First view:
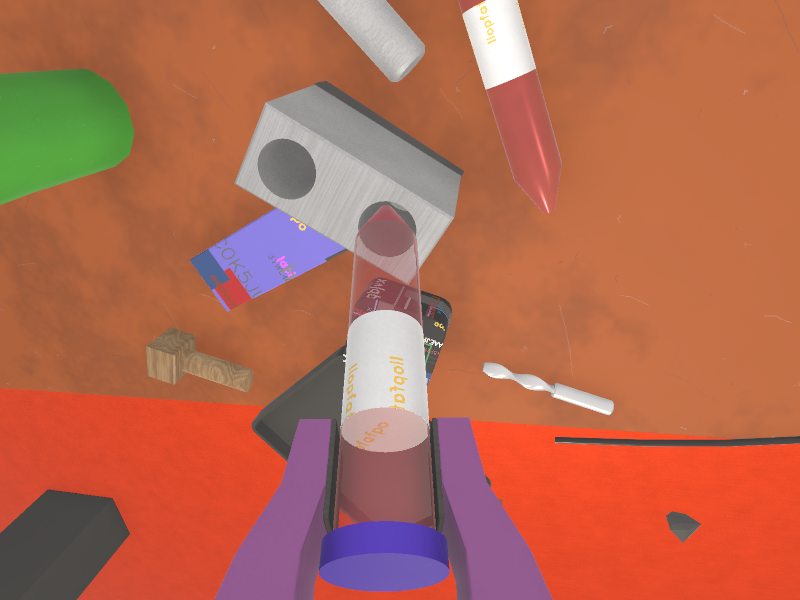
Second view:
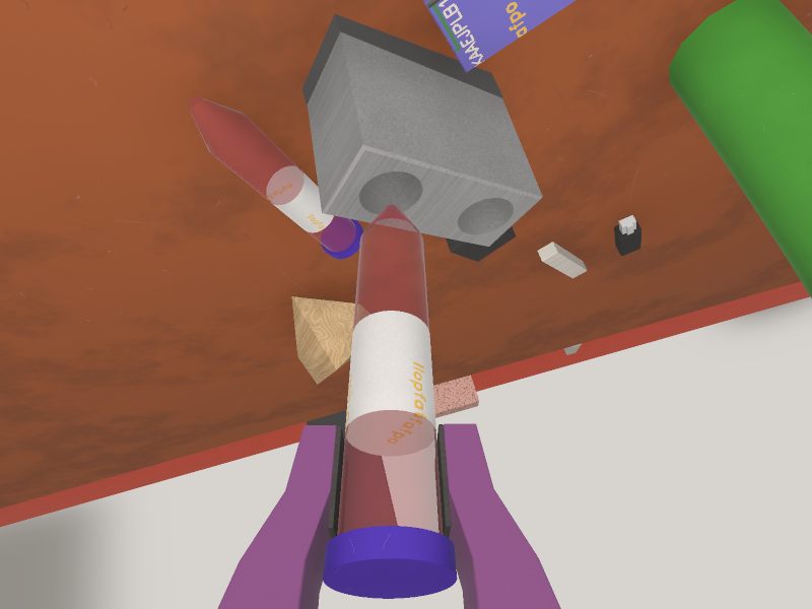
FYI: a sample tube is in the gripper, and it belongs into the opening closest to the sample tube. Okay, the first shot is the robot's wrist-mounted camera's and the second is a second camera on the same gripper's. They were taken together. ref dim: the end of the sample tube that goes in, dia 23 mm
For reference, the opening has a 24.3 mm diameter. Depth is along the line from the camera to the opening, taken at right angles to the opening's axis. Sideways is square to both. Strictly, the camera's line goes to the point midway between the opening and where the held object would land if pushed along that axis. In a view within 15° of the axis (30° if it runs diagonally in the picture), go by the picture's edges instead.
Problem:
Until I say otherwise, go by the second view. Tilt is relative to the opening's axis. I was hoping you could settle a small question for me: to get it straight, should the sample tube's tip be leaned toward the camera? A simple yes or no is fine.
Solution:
Yes
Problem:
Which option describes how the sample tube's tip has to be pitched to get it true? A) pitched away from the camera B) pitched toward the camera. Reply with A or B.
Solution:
B
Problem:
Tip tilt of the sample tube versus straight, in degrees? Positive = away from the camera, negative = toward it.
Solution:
+17°
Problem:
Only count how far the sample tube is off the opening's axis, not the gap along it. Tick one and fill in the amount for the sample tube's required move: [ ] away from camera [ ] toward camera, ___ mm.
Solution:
Toward camera, 8 mm
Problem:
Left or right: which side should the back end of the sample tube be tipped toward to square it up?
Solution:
Right
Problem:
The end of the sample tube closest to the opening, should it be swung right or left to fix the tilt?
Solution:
It should be swung left.
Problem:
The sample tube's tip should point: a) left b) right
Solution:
a
